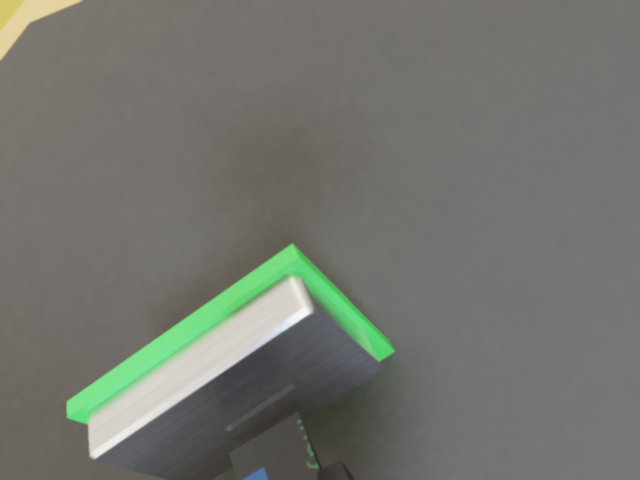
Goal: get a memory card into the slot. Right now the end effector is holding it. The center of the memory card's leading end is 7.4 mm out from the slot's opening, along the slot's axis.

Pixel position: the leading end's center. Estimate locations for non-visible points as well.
(264, 432)

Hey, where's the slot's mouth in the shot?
(259, 408)

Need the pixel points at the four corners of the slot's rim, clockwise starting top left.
(223, 428), (290, 383), (296, 387), (229, 431)

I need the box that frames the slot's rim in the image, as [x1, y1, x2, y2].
[223, 383, 296, 431]

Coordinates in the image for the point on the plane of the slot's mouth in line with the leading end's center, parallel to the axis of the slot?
(257, 410)

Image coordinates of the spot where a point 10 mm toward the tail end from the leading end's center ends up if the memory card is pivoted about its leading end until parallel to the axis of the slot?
(274, 465)

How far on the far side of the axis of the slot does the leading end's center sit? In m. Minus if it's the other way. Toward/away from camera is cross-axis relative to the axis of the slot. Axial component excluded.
0.0008

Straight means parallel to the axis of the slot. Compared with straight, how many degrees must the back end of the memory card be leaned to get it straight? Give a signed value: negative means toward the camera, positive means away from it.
-7°
